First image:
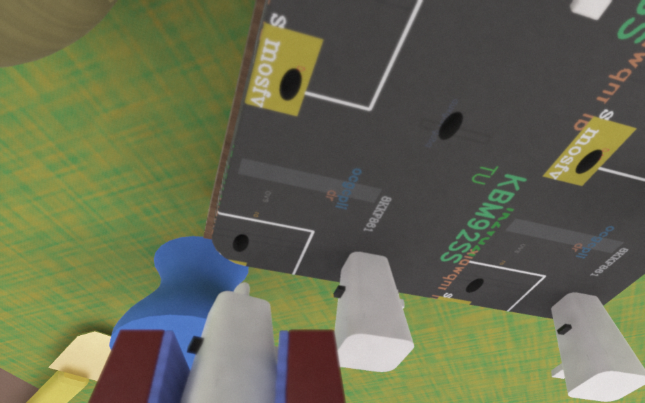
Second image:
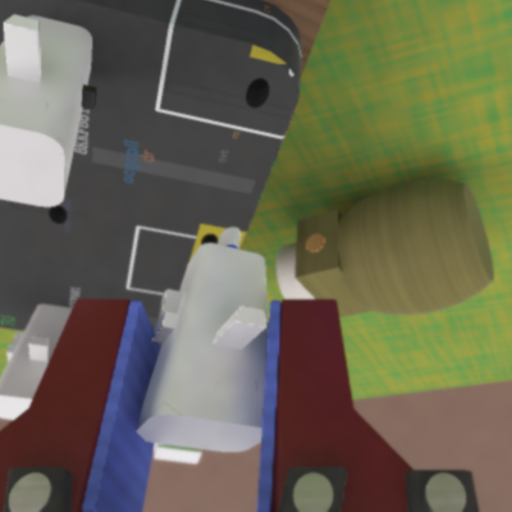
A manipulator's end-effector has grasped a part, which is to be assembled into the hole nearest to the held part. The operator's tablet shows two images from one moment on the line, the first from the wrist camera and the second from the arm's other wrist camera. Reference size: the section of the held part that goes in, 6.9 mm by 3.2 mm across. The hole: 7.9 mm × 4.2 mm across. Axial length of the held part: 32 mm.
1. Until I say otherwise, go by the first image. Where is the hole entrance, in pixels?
[240, 243]
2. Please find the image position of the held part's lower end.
[241, 291]
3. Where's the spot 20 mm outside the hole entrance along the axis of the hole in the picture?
[232, 307]
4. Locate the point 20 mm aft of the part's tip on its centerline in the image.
[232, 374]
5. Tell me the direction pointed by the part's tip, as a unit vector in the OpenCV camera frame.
[-0.03, -0.66, 0.75]
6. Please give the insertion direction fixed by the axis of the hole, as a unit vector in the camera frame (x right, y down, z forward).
[-0.01, -0.72, 0.69]
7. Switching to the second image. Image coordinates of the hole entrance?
[257, 93]
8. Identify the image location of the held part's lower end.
[229, 235]
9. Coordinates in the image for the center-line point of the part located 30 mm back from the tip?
[204, 417]
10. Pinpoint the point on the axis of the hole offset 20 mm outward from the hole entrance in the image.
[247, 176]
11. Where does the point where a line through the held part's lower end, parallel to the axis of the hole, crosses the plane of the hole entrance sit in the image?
[243, 137]
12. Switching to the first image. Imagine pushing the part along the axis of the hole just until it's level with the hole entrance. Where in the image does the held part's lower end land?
[250, 212]
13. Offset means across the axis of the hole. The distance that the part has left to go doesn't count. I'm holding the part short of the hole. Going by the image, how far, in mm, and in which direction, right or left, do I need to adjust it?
1 mm, left
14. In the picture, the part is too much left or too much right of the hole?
Too much right
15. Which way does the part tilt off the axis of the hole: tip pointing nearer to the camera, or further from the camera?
further
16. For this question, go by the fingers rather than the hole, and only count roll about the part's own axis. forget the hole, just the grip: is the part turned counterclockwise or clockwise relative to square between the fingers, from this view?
clockwise
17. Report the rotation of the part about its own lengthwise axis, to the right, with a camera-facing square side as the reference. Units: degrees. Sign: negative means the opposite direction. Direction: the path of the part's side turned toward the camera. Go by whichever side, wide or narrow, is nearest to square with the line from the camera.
15
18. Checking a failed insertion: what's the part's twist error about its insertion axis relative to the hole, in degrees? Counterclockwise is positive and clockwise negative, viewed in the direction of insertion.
-8°
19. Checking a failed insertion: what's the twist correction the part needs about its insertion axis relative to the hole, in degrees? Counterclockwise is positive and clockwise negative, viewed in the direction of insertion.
8°
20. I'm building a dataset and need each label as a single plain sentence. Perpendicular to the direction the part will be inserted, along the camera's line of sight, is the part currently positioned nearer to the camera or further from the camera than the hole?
It is positioned nearer to the camera.
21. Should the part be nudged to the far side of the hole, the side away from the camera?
Yes
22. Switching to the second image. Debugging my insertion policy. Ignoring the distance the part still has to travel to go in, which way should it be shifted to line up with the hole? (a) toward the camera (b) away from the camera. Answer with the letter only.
a
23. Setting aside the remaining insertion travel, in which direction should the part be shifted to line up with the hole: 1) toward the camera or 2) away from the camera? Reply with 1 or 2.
1
